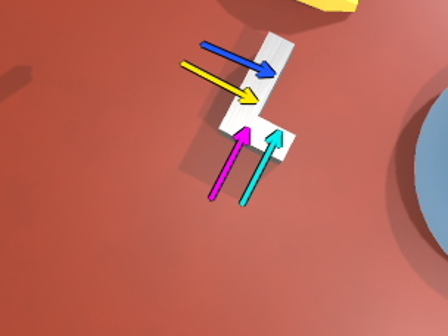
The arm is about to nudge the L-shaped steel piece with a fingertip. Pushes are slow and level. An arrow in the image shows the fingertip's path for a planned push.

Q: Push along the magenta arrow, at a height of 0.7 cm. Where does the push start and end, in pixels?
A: From (211, 198) to (246, 129)

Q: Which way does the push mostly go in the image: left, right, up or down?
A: up

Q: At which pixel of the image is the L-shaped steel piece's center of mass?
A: (259, 105)

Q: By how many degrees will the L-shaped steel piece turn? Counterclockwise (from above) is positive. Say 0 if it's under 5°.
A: 0
